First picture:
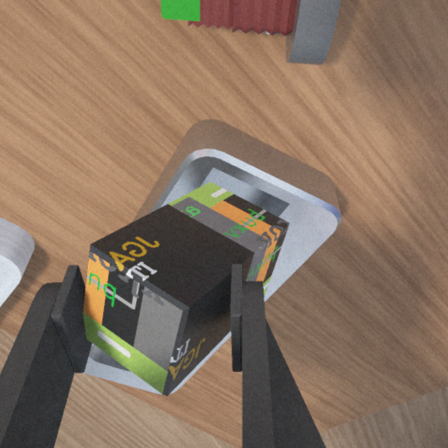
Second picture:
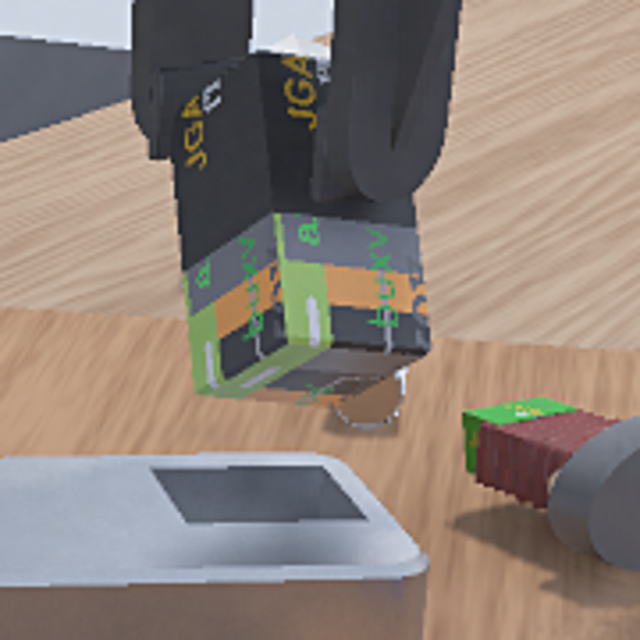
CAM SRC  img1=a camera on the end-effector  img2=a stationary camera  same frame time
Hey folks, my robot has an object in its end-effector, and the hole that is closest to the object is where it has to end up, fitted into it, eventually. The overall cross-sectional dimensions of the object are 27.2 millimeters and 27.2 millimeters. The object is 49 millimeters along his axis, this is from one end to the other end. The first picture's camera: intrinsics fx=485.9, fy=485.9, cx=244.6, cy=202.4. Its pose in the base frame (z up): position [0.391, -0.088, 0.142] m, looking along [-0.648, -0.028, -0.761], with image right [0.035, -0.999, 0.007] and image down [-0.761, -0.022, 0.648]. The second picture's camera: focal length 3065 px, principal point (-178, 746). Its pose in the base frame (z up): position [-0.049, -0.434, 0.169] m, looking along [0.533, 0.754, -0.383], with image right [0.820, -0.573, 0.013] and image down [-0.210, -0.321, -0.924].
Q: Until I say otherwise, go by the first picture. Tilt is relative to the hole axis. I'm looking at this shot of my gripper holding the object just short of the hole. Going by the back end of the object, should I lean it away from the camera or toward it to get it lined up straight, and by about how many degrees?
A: Away from the camera, 18°

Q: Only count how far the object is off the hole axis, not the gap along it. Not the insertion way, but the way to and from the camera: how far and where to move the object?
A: 7.5 mm farther from the camera

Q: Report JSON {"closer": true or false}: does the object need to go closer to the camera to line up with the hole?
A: {"closer": false}

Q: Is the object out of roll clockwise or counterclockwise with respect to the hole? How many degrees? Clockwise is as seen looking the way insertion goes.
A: 20 deg counterclockwise

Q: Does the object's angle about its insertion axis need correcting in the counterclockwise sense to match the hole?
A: No.

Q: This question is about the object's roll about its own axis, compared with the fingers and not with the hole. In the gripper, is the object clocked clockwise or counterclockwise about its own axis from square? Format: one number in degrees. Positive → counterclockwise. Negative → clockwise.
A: -16

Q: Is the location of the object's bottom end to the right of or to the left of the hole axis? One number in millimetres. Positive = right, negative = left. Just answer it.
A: +2.9

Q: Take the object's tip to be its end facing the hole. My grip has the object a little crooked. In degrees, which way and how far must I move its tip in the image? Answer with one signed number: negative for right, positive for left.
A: 31°

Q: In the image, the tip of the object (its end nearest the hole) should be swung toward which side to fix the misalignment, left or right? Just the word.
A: left
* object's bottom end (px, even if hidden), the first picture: (239, 238)
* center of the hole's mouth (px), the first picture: (230, 215)
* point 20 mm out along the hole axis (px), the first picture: (229, 258)
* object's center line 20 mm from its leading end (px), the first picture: (201, 267)
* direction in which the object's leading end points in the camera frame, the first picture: [0.50, -0.32, 0.81]
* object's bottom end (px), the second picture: (312, 376)
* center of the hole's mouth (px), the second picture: (256, 493)
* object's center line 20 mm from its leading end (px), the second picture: (299, 258)
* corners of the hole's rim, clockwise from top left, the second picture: (149, 468), (322, 464), (369, 520), (186, 524)
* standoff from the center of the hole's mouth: 19.0 mm
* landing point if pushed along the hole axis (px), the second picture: (303, 490)
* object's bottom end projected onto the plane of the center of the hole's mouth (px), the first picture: (239, 198)
